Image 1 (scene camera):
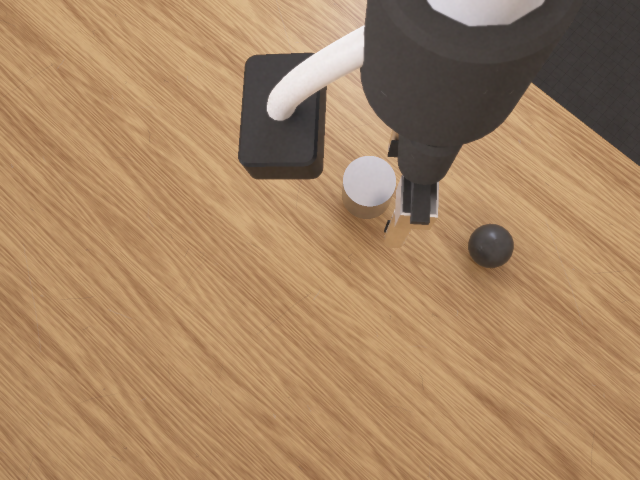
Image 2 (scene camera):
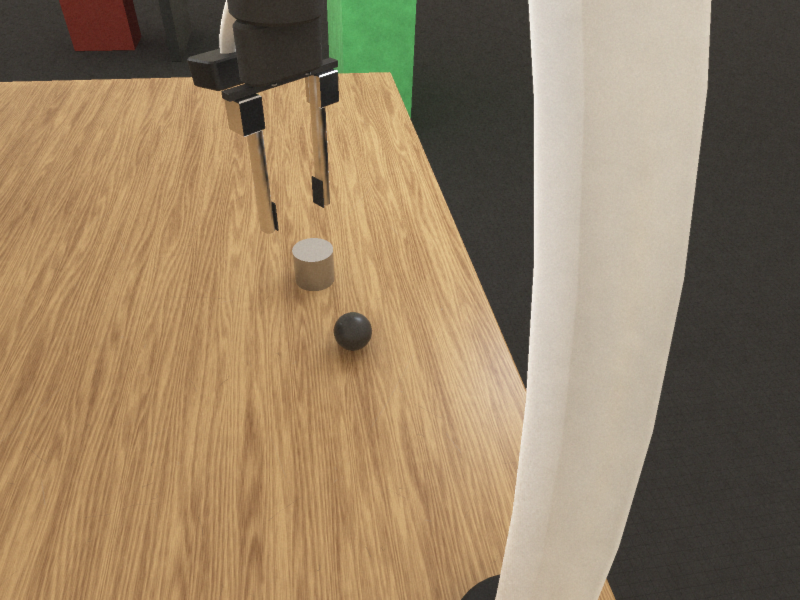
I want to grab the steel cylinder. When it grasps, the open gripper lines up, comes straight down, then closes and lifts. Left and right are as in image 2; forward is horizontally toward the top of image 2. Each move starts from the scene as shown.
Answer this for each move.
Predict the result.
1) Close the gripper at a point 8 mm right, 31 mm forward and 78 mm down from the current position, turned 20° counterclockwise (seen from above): It's held firmly, and lifts cleanly.
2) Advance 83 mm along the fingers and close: A finger hits the steel cylinder on the way in.
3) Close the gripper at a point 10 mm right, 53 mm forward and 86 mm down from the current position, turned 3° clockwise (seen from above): A finger hits the steel cylinder on the way in.
